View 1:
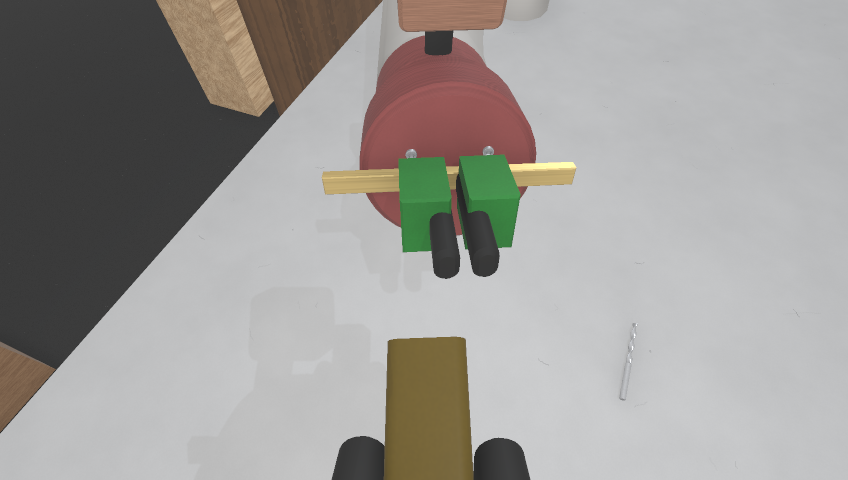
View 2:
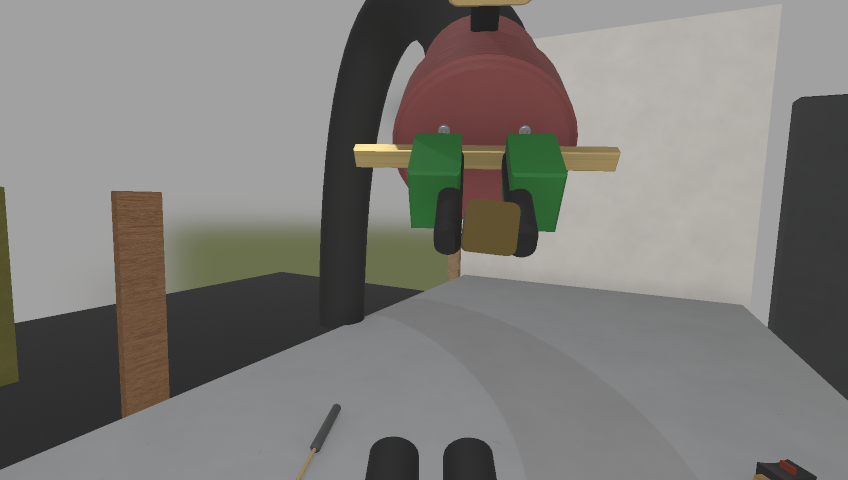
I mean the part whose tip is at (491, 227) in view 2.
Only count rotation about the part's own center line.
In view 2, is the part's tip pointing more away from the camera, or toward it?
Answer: Toward

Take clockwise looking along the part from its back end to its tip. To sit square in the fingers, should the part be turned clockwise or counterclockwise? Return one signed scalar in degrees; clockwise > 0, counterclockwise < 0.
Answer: 4.8

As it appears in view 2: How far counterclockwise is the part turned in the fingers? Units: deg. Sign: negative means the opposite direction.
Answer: -4.8
